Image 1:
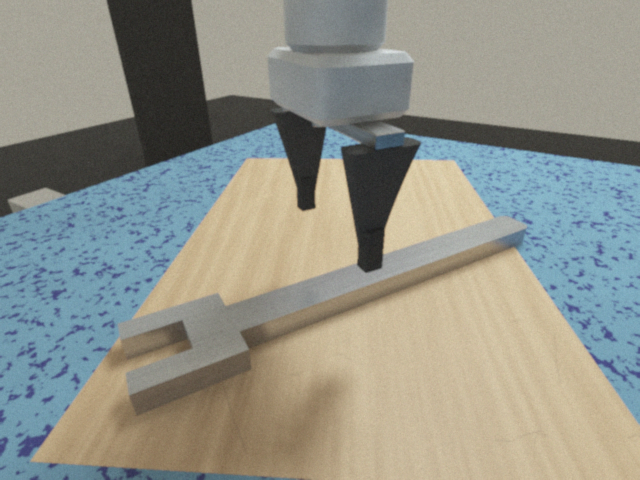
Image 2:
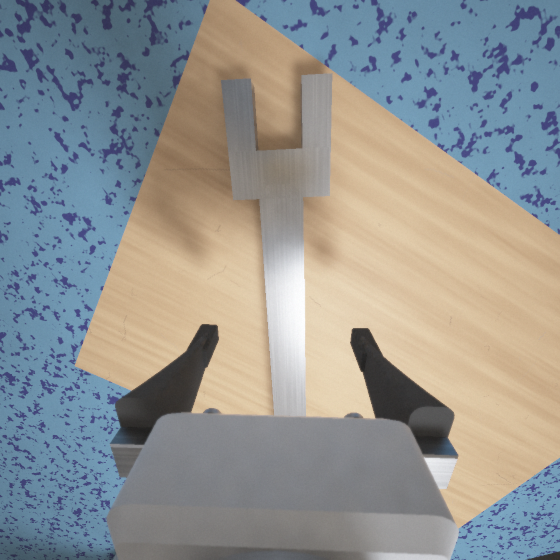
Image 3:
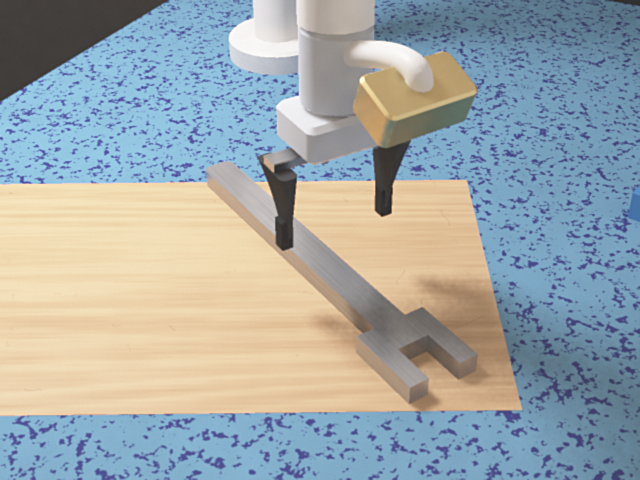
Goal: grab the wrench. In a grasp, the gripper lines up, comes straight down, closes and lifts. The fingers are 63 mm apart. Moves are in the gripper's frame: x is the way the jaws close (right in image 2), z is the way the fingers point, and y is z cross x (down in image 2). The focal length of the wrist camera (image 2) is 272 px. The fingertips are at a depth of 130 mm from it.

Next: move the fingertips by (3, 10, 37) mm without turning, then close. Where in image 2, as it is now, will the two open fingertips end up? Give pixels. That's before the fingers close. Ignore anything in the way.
(238, 313) and (340, 316)

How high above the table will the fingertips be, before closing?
9 mm

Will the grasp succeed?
Yes.

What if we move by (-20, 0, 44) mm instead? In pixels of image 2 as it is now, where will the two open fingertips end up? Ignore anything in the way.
(204, 294) and (304, 296)

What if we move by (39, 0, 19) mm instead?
(298, 315) and (415, 317)
